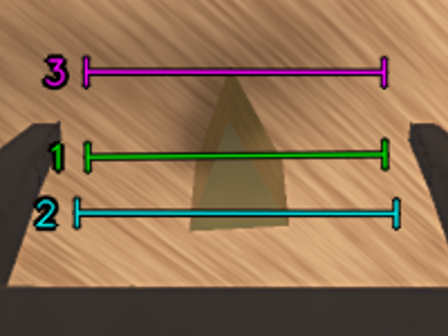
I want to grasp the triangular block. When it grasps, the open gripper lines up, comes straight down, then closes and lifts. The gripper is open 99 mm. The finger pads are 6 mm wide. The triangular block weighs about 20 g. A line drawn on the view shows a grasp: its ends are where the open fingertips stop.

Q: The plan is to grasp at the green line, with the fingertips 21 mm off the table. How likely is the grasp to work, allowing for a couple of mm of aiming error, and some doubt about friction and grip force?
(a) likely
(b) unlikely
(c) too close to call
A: a
